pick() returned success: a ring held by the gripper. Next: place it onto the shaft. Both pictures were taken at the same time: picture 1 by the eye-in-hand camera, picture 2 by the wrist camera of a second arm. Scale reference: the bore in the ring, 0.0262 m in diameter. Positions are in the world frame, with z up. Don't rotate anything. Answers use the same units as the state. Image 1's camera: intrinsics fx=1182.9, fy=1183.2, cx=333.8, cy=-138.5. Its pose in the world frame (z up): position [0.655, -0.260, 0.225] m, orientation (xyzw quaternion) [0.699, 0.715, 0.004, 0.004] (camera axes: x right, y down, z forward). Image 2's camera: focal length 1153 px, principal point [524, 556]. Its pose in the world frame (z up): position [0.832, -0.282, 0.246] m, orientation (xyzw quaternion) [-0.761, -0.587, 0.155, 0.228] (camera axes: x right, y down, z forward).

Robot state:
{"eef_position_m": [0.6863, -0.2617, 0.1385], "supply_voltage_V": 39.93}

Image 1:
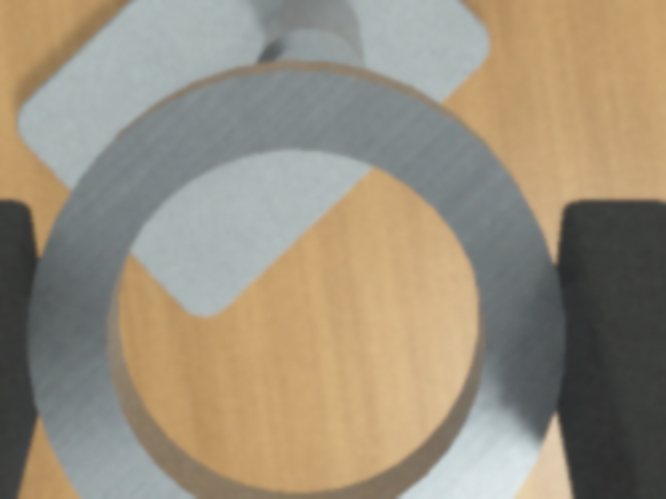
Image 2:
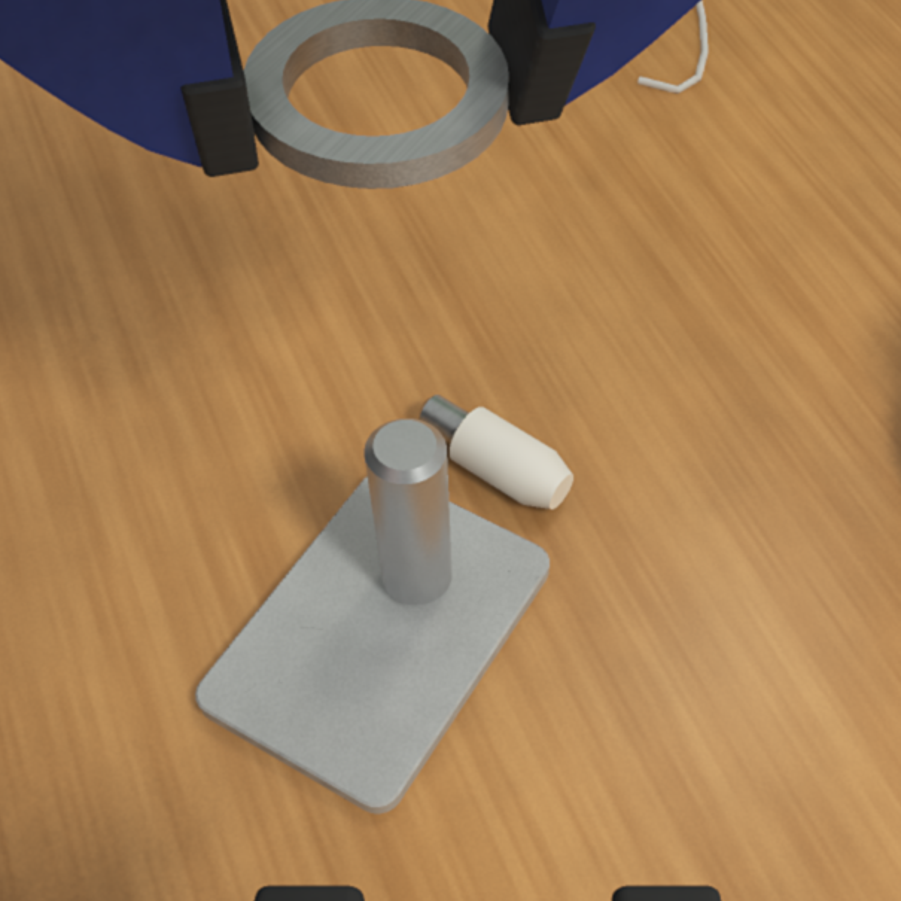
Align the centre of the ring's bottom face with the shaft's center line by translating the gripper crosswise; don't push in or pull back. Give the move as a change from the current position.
[0.0001, -0.0009, 0.0000]
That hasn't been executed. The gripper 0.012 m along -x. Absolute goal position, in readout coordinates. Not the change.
[0.6743, -0.2617, 0.1385]
